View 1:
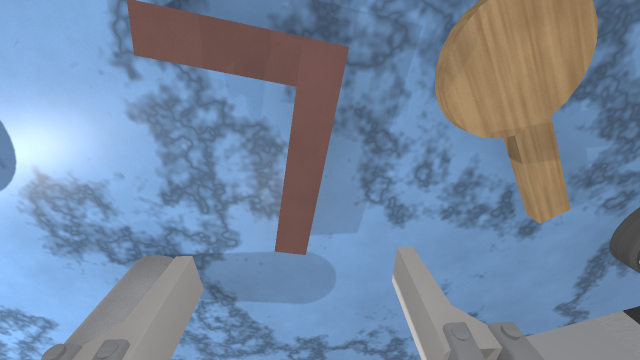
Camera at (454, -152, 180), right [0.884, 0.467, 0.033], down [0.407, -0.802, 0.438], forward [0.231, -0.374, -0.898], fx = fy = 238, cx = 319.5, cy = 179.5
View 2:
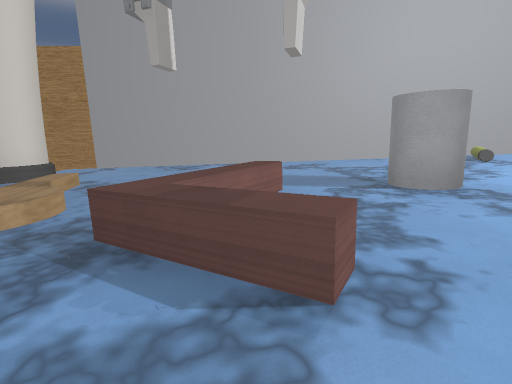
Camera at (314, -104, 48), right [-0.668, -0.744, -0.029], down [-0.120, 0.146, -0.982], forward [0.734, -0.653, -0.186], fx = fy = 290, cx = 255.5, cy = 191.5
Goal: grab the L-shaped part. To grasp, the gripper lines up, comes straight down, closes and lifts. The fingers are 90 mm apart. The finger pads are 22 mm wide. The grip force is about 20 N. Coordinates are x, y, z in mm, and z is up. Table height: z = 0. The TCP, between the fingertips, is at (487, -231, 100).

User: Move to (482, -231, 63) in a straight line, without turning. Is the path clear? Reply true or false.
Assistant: true
